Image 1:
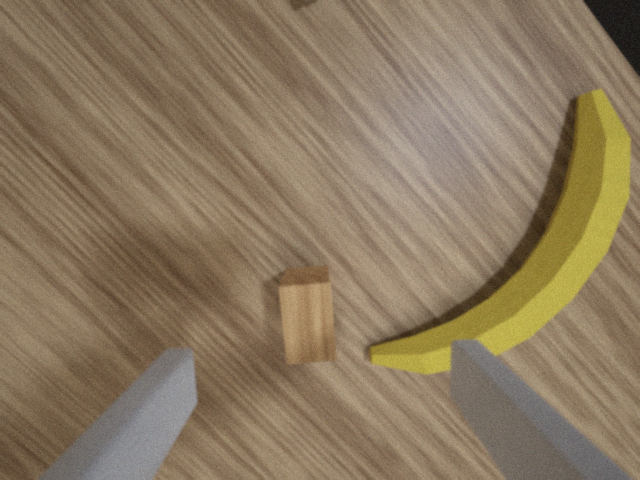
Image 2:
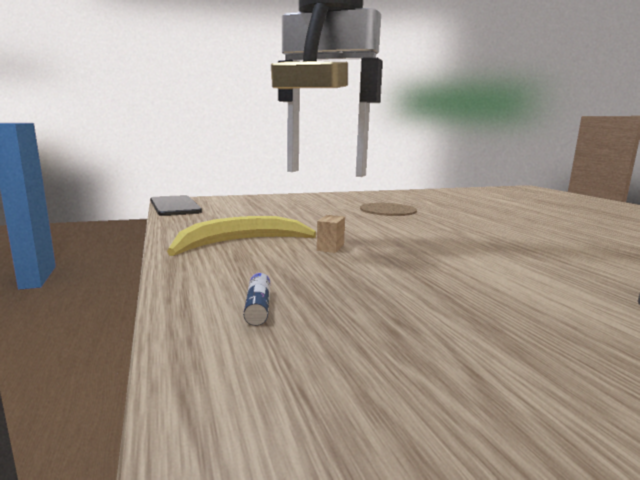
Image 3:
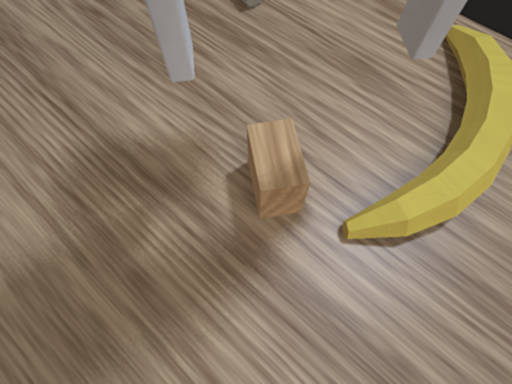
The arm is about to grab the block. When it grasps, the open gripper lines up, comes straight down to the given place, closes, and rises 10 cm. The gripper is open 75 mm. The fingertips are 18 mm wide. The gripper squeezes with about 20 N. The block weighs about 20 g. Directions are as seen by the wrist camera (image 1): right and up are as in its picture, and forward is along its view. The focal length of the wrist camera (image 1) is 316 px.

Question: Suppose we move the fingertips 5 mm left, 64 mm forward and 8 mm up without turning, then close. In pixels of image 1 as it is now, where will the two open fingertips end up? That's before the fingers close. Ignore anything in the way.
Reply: [235, 304] and [386, 299]

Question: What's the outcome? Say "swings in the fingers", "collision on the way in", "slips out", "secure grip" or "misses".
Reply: secure grip

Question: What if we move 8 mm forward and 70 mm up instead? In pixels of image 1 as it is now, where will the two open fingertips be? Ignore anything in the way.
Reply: [204, 146] and [440, 140]

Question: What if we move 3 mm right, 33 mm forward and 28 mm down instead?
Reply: [235, 411] and [423, 405]

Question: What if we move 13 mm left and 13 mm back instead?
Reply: [122, 397] and [417, 388]
